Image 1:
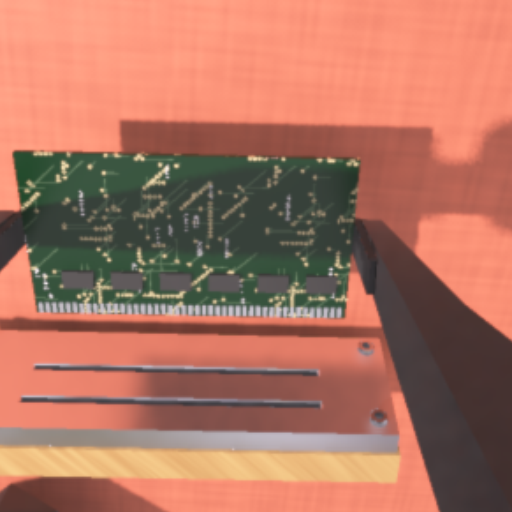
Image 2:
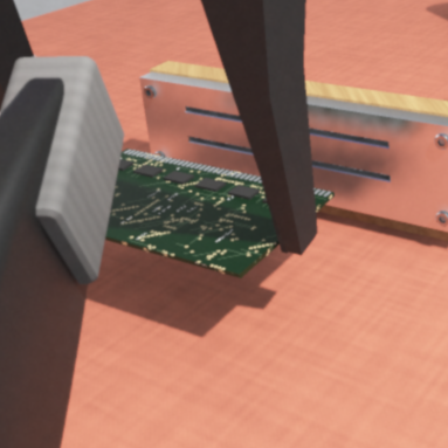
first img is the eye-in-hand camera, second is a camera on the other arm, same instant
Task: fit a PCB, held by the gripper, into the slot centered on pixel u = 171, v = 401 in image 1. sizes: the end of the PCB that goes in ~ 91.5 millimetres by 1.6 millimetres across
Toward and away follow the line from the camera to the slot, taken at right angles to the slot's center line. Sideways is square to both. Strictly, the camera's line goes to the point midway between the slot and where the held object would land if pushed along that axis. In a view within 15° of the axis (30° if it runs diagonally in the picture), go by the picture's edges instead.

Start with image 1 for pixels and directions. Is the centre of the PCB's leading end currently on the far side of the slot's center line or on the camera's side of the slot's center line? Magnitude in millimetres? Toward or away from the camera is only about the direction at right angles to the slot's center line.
6.5 mm to the far side
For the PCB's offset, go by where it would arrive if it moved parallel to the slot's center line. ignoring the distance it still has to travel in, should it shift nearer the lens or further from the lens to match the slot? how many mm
nearer the lens, 6.5 mm
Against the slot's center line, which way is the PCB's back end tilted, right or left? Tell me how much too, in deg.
0.2° left
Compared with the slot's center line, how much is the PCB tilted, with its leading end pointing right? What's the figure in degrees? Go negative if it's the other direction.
0.2
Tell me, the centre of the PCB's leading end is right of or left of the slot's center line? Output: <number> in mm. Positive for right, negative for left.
7.0
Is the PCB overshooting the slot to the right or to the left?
right
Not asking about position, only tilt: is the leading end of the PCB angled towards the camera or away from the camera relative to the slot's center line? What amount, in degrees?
0.2° towards
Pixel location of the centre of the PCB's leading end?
[191, 314]
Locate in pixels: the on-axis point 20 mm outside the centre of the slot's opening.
[169, 351]
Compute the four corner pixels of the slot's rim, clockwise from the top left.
[28, 396], [314, 402], [315, 407], [26, 401]
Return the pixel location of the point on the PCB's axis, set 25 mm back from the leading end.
[189, 244]
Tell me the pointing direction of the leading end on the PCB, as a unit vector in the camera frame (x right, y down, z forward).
[-0.03, 0.90, 0.44]
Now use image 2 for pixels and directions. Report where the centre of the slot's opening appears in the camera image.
[279, 125]
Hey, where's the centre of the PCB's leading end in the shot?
[223, 170]
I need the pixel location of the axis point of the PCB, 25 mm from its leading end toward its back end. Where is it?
[178, 201]
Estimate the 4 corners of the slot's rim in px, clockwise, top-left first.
[188, 107], [383, 141], [383, 146], [189, 112]
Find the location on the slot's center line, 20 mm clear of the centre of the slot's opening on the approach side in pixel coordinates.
[248, 146]
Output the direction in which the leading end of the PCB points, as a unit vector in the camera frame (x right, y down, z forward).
[0.48, -0.35, 0.81]
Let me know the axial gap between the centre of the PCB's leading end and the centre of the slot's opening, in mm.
28.0
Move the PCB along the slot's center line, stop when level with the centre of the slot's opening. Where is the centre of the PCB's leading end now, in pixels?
[268, 141]
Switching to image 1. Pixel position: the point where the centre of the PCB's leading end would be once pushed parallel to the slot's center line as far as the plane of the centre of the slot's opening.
[193, 383]
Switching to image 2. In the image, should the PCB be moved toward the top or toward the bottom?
Top
